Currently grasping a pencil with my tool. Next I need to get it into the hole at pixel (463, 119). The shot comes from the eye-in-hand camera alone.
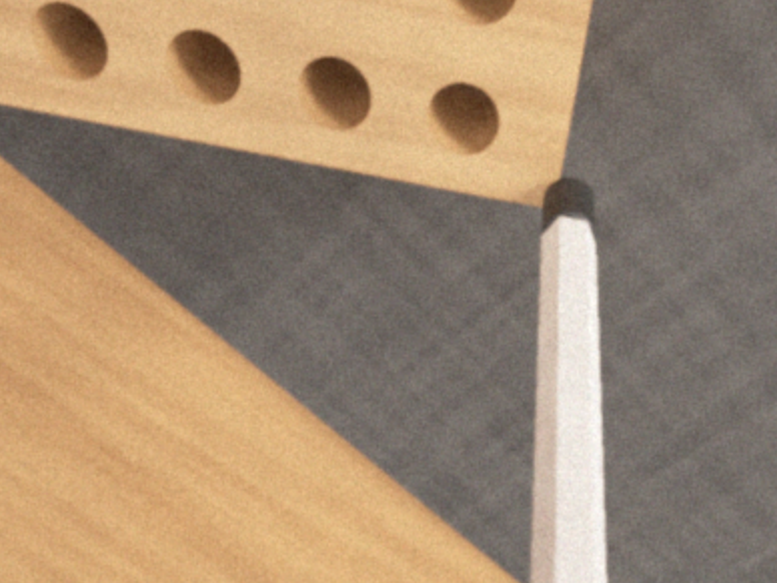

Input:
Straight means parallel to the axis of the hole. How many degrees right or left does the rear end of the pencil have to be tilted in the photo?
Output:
2.9° left.

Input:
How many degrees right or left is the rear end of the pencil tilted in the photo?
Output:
2.9° right.

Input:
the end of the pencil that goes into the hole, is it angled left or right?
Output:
left

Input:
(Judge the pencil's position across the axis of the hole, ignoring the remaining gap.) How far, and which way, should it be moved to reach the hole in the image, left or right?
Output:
17.4 mm left

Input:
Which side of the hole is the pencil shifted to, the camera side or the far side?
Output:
The far side, 8.2 mm.

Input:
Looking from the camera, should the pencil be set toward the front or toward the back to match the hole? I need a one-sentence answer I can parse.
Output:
It should be set toward the front.

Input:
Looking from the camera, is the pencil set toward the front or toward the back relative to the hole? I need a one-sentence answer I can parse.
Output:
It is set toward the back.
